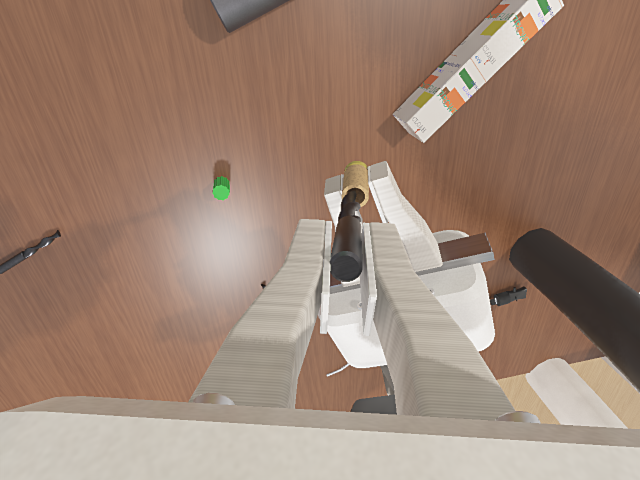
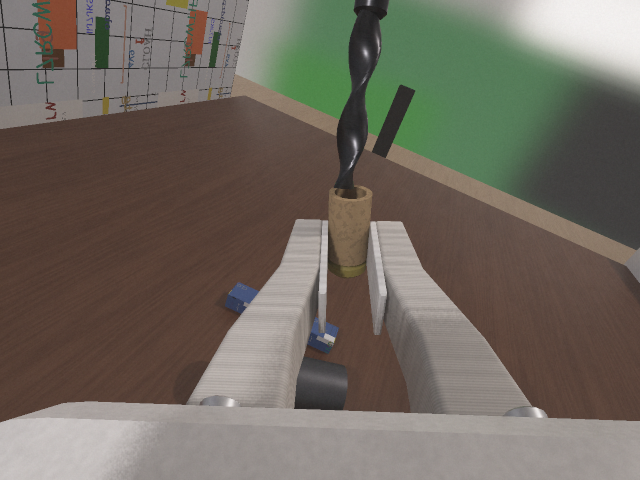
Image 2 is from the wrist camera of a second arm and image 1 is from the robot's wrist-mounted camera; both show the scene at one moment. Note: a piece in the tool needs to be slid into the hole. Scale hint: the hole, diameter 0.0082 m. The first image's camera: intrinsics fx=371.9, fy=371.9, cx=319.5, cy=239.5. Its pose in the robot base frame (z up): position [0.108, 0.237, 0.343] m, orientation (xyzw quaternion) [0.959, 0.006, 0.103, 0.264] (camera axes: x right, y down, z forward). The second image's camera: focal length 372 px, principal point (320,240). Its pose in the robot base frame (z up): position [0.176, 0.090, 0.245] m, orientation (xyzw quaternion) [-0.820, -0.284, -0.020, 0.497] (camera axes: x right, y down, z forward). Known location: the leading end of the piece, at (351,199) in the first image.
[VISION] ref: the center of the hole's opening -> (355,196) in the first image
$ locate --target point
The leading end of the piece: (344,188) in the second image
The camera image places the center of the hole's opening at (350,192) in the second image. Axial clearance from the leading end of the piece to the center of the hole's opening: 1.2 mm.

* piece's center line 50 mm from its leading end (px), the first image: (348,238)
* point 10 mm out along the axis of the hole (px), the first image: (354,209)
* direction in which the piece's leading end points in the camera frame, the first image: [0.10, -0.32, 0.94]
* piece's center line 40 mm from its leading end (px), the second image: (370,13)
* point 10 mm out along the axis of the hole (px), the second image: (352,154)
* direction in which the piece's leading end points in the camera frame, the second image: [-0.13, 0.96, 0.24]
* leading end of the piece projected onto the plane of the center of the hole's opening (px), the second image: (343,192)
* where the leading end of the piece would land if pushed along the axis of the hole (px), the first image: (351,198)
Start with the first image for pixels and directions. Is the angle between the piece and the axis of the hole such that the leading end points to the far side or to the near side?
far side
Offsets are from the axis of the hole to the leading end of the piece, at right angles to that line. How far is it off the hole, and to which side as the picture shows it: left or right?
1.5 mm to the left
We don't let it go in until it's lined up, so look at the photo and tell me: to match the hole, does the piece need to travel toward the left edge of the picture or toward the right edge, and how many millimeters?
Toward the right edge, 1.5 mm
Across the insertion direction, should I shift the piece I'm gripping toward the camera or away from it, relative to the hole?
I should shift it toward the camera.
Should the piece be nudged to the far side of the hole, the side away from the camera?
No
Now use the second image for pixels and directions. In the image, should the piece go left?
No
